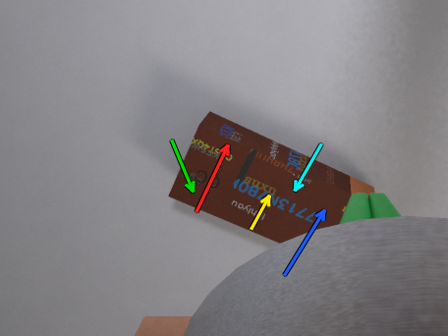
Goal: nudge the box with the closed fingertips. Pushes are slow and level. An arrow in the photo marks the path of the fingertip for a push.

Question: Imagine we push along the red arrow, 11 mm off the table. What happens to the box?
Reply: It slides, and turns clockwise by about 35° (seen from above).
